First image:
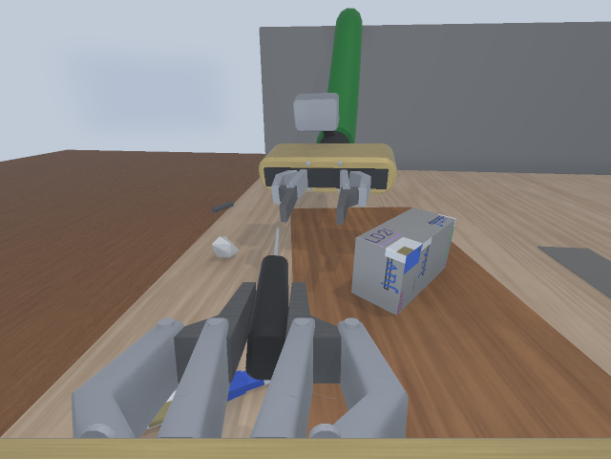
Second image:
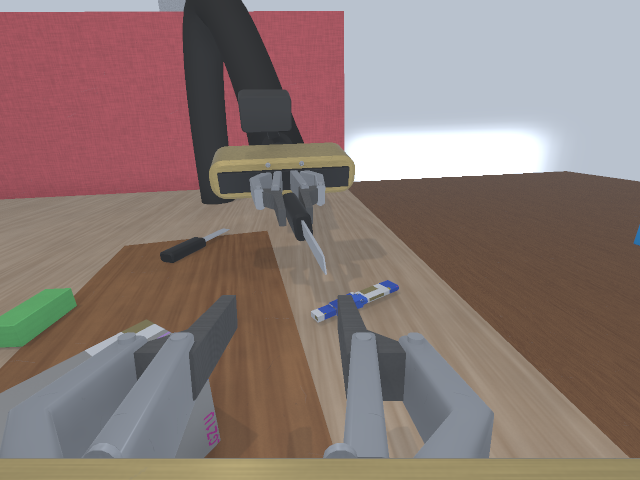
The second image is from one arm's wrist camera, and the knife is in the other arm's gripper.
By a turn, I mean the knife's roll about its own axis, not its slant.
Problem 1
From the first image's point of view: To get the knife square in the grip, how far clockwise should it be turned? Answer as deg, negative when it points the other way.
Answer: -7
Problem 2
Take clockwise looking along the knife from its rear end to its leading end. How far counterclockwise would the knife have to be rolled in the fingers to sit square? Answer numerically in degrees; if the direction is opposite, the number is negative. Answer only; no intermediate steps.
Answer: +7
